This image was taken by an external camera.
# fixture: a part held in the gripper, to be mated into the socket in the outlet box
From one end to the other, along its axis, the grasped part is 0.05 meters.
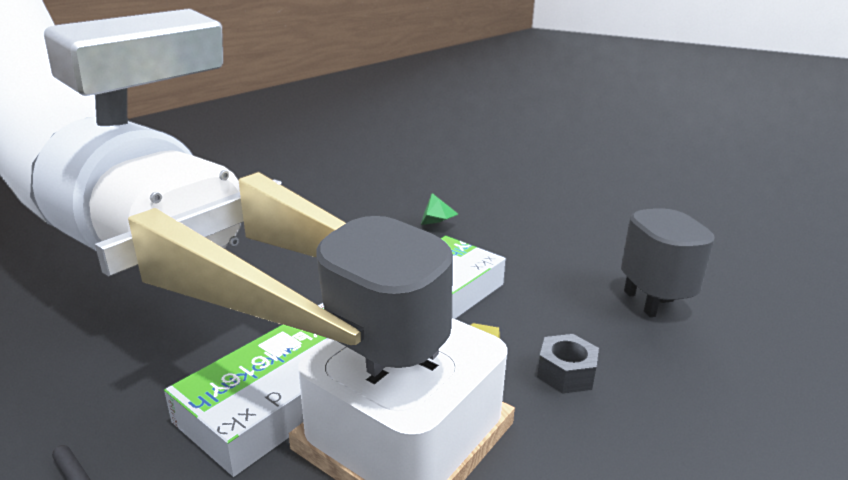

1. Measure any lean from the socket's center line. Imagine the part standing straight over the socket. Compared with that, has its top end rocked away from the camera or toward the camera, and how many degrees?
Toward the camera, 7 degrees.
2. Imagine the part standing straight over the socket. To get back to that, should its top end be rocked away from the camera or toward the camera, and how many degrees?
Away from the camera, 7 degrees.
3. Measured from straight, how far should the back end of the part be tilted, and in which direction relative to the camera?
7°, away from the camera
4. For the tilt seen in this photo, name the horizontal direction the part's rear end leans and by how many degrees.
Left, 2°
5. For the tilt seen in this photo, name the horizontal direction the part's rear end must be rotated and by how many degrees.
Right, 2°
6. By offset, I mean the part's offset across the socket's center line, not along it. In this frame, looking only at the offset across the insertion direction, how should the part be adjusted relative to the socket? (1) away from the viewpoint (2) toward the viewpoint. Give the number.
2
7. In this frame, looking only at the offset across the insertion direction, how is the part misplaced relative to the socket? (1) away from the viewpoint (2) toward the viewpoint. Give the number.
1
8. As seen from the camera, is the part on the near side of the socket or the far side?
far
